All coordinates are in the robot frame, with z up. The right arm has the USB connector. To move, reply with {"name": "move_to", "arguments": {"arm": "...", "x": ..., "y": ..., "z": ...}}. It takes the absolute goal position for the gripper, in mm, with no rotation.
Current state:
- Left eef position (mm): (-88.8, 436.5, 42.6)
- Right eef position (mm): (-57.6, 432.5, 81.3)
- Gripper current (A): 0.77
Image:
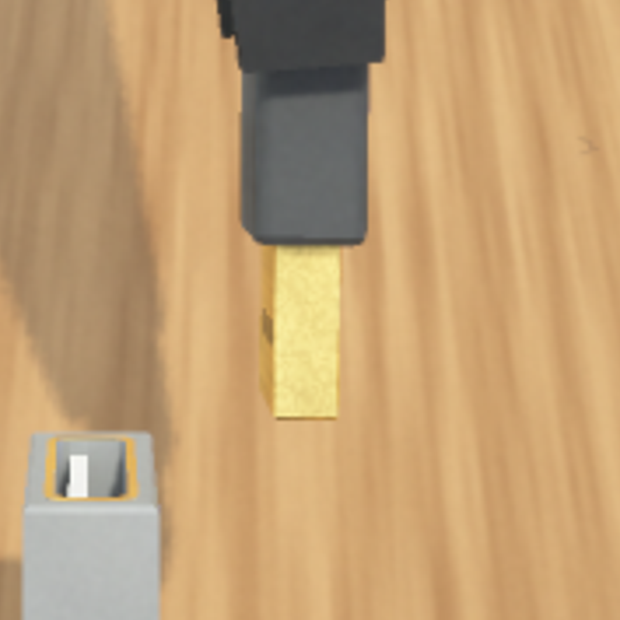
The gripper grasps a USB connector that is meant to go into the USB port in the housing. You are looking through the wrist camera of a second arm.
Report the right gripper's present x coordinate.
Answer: -57.6

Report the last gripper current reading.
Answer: 0.77 A
